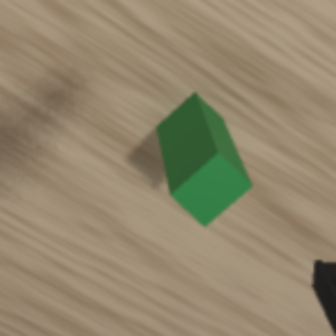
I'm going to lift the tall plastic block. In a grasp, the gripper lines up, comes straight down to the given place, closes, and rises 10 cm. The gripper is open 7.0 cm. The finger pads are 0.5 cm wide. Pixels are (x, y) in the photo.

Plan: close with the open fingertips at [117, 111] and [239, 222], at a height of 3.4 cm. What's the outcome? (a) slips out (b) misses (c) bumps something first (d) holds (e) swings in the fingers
d
